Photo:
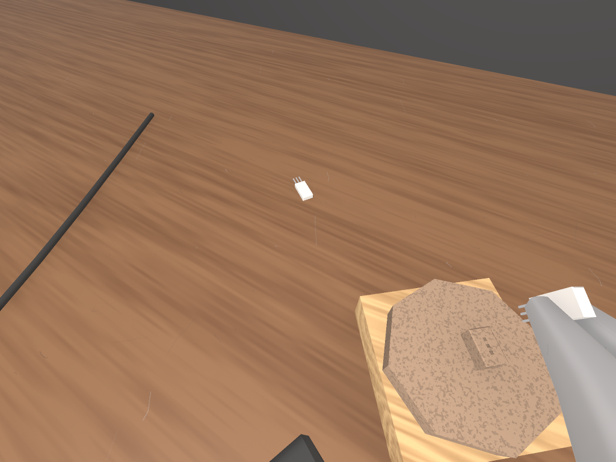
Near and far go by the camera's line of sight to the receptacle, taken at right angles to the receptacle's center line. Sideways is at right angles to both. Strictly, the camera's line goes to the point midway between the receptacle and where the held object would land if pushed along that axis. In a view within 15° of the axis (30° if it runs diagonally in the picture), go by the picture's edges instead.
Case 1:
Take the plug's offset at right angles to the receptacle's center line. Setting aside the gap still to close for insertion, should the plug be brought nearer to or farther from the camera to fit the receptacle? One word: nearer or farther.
nearer

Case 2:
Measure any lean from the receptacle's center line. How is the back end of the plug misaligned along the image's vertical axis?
Tilted down

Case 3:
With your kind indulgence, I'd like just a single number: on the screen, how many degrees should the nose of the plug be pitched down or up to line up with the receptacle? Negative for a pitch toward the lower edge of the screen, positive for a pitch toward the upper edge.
-11°

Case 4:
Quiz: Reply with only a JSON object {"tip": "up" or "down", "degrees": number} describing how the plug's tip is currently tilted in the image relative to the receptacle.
{"tip": "up", "degrees": 11}

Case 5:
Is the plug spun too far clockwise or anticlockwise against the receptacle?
clockwise

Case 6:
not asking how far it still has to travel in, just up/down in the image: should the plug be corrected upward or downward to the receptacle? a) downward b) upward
a
